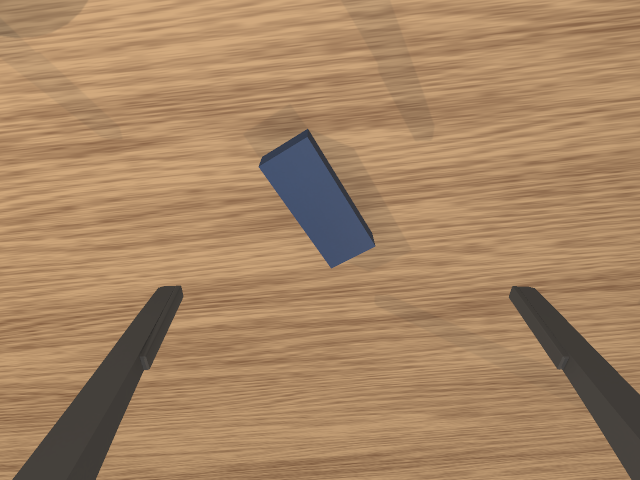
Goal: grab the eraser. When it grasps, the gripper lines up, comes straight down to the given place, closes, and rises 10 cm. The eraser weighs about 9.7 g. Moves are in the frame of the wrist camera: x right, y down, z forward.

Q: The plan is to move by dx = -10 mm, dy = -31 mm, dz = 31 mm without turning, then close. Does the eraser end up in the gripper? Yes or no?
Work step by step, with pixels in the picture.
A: Open fingertips: (185, 201) and (447, 202)
Their height above the table: 5 mm
Way in: clear.
The fingers overlap it by 6 mm from their tips.
Width at the pads: 26 mm
Once gripped, the pads press on it about 20° from head-on.
Weight: about 9.7 g
Center of mass: (320, 202), 0 mm horizontally from the middle of where it's gripped
The pads can hold that.
Answer: Yes

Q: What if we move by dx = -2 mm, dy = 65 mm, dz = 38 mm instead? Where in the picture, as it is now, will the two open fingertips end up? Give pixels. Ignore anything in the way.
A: (209, 436) and (459, 435)

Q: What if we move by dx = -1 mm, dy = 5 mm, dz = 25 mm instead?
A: (202, 296) and (474, 296)

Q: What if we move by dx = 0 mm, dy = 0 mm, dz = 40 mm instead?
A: (216, 278) and (463, 278)

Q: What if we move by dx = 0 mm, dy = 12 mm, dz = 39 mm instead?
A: (215, 307) and (464, 307)

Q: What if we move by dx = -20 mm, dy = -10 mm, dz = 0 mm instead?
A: (118, 258) and (445, 259)

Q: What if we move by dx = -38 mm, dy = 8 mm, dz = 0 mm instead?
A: (60, 314) and (388, 314)
